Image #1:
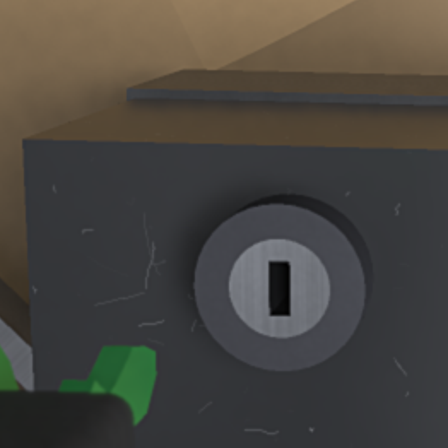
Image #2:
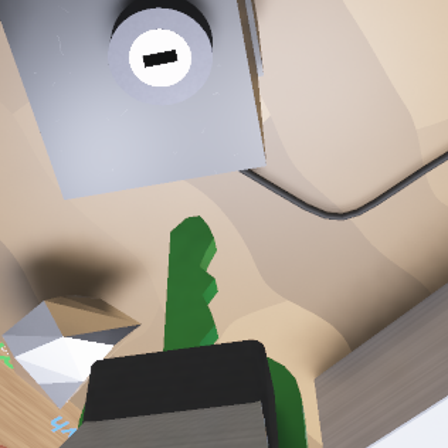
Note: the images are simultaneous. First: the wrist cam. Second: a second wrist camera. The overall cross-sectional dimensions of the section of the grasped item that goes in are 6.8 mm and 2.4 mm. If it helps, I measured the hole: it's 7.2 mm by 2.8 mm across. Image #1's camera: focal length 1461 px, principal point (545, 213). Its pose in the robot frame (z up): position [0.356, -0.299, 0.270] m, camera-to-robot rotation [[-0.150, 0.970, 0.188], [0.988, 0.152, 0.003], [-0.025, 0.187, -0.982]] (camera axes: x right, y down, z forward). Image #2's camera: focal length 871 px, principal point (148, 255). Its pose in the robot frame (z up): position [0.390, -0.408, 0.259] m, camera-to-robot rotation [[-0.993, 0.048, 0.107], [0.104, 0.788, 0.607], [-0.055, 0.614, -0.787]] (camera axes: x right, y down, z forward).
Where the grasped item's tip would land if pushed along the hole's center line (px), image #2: (198, 53)
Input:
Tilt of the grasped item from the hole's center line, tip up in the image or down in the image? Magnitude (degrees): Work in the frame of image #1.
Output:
0.0°
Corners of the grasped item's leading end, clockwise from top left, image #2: (186, 217), (199, 215), (202, 228), (189, 230)
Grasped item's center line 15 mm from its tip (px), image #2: (193, 286)
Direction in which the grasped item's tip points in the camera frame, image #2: [0.06, -0.61, 0.79]
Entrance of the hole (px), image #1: (279, 288)
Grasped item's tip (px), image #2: (194, 222)
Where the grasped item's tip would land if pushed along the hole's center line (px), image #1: (282, 226)
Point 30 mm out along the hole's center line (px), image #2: (152, 131)
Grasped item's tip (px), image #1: (141, 362)
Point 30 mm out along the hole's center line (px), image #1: (222, 355)
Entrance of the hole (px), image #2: (160, 58)
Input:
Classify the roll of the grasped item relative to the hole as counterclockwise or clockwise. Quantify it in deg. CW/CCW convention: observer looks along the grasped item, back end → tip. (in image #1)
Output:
0.0°
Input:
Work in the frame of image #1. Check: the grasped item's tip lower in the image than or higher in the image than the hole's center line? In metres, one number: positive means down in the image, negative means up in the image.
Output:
-0.008
